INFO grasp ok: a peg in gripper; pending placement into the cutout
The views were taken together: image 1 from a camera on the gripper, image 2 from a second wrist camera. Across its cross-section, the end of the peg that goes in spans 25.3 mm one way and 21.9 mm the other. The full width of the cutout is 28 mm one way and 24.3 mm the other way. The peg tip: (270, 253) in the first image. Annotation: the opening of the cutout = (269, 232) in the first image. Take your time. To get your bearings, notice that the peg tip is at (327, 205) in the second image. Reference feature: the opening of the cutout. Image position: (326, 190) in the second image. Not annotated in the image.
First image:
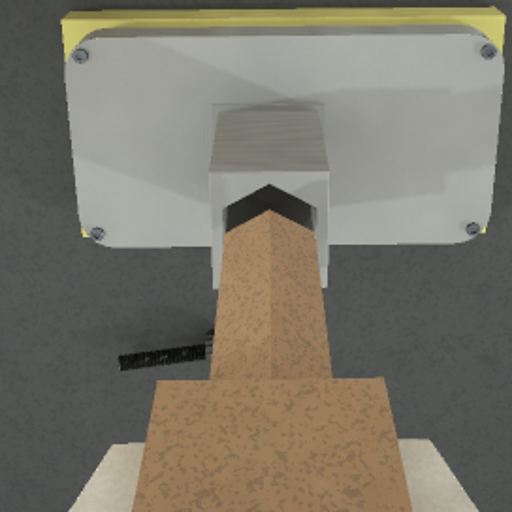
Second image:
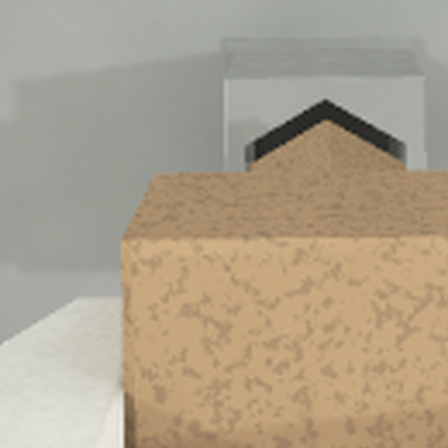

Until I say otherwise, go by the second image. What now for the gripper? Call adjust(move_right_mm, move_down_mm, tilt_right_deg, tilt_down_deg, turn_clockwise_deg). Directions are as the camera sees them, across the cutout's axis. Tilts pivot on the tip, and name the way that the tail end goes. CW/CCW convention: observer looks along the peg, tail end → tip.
adjust(0.0, 0.0, 0, 0, 0)
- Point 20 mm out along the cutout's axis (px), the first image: (270, 277)
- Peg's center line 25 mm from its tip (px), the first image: (270, 318)
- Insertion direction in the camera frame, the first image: [-0.01, -0.31, 0.95]
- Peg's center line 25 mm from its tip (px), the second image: (331, 250)
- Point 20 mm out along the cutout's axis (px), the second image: (328, 221)
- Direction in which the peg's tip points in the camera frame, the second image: [0.01, -0.05, 1.00]
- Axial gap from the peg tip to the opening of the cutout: 10 mm
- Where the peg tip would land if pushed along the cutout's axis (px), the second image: (326, 190)
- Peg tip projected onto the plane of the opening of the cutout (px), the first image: (269, 232)
